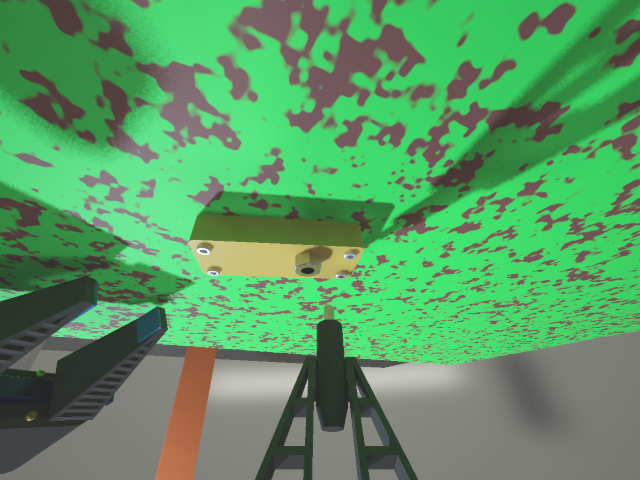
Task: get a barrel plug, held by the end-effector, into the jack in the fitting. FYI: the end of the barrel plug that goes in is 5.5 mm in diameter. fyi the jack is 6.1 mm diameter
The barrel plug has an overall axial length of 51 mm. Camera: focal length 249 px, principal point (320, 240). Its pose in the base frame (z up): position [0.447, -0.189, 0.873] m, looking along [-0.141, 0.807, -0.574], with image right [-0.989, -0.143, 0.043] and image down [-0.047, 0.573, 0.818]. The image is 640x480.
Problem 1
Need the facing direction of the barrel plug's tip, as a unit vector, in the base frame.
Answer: [-0.08, 0.23, -0.97]
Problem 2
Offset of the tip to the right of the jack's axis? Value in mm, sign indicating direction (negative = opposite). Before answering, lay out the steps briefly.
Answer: Tip at (328, 306), jack at (307, 270)
Gap along the axis ≈ 6.7 mm
Pushed straight in, it lands at (328, 294)
Its miss has a component of 18.9 px right
Scale that way ≈ 2.05 px/mm
Offset = 18.9 / 2.05 = 9.2 mm
Answer: 9.2
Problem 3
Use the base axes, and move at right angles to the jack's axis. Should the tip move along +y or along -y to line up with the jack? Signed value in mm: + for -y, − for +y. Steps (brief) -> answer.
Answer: Move right ≈ -9.2 mm, along [-0.99, -0.16, 0.00]
Move to the far side ≈ -27.7 mm, along [-0.16, 0.99, 0.00]
y: -9.2 × -0.16 + -27.7 × 0.99 = -26.0 mm
Answer: 26.0
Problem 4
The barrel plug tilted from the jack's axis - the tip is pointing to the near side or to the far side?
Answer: far side
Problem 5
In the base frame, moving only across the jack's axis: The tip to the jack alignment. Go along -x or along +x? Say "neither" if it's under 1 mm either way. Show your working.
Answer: Move right ≈ -9.2 mm, along [-0.99, -0.16, 0.00]
Move to the far side ≈ -27.7 mm, along [-0.16, 0.99, 0.00]
x: -9.2 × -0.99 + -27.7 × -0.16 = 13.5 mm
Answer: +x
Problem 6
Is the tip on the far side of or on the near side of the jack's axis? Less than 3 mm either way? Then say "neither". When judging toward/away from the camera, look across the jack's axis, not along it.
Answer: far side
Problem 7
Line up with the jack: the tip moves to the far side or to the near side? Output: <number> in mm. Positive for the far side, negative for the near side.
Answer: -27.7
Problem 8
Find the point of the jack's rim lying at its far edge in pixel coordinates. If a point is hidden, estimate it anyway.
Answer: (308, 273)
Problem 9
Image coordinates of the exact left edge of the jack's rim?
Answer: (301, 271)
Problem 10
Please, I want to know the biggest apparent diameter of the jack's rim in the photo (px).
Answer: 14
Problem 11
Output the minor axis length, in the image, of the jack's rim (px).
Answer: 7
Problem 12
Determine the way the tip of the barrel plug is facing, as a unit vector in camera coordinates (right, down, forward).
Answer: [0.00, -0.66, 0.75]
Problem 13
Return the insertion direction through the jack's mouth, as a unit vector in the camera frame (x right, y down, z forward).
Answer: [-0.04, -0.82, 0.57]
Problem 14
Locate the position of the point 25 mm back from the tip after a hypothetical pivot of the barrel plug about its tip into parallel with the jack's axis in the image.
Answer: (332, 359)
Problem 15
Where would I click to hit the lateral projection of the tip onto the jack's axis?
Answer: (308, 284)
